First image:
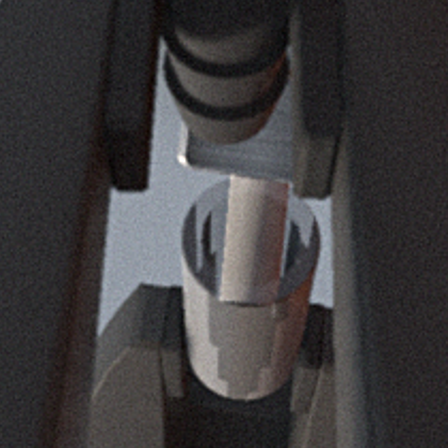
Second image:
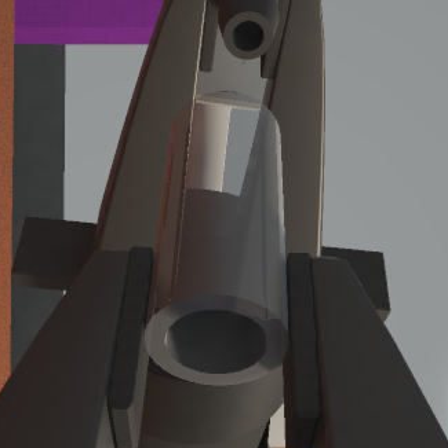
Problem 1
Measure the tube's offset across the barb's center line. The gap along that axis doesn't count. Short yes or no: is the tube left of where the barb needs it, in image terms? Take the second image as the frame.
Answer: Yes
